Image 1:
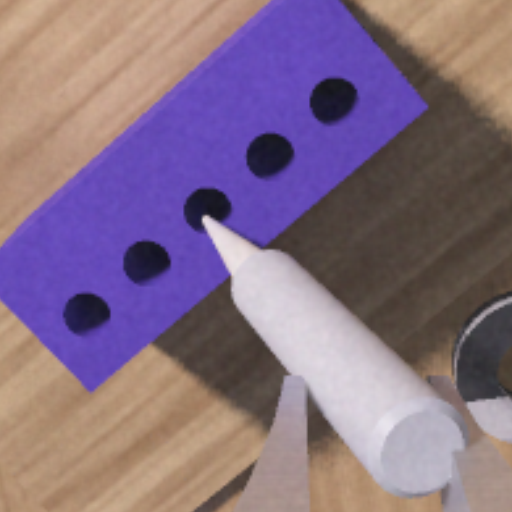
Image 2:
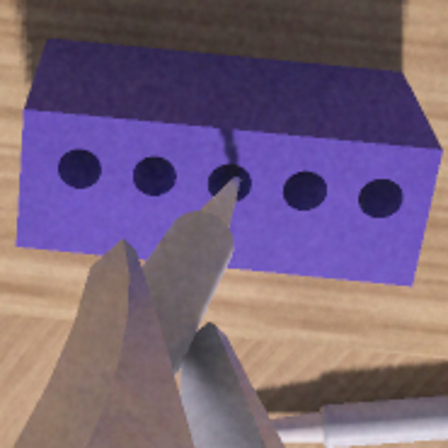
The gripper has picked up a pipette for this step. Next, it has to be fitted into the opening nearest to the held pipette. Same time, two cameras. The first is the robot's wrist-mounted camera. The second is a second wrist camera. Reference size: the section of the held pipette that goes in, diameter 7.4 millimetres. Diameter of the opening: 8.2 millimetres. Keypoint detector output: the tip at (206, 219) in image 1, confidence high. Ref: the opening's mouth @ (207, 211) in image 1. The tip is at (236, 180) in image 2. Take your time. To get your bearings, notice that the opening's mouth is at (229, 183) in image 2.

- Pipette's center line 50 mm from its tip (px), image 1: (282, 302)
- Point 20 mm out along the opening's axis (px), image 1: (199, 239)
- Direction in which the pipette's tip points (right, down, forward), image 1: [-0.26, -0.26, 0.93]
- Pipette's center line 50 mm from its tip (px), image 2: (191, 259)
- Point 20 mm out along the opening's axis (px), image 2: (234, 233)
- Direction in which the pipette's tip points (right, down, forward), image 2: [0.25, -0.23, 0.94]
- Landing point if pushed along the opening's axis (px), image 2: (236, 179)
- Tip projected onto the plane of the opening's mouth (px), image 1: (206, 219)
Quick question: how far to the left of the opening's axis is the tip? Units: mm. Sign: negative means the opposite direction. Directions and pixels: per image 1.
0.3
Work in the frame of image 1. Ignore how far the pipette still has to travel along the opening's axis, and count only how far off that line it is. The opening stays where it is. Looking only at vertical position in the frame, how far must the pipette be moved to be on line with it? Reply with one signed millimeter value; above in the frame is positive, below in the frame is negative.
+1.5 mm
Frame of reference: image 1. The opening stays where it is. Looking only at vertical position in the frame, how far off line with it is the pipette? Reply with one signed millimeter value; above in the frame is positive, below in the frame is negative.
-1.5 mm
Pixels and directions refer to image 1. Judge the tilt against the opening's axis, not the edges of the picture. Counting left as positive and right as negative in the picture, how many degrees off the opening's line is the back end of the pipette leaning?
-15°
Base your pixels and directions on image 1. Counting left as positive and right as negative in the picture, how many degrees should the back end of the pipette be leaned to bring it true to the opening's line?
15°
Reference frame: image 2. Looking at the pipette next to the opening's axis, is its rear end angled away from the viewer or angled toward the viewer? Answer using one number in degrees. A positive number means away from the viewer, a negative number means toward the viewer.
-12
